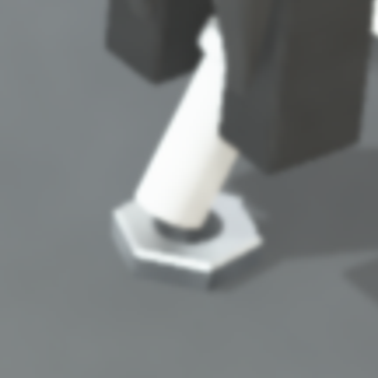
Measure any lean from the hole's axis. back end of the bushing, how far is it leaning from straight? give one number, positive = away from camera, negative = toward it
+16°
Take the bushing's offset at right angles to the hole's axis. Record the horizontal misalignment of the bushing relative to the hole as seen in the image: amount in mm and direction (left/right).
1.8 mm left
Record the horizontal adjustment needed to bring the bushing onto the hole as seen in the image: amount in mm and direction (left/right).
1.8 mm right
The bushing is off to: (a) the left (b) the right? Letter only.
a
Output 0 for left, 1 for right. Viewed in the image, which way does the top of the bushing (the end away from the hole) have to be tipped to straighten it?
0
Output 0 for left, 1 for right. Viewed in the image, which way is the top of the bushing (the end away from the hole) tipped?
1
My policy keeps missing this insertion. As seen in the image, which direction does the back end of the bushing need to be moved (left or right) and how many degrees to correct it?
Left, 19 degrees
